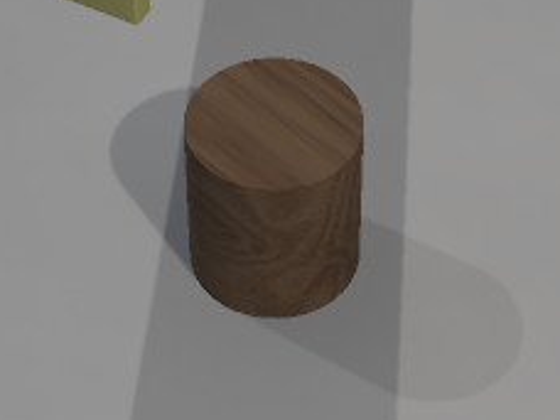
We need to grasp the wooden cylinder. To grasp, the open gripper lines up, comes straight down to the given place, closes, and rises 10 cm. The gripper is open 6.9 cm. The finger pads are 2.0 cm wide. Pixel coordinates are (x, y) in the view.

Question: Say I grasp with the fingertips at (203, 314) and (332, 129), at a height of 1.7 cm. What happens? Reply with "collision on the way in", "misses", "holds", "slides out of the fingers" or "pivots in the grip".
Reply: holds
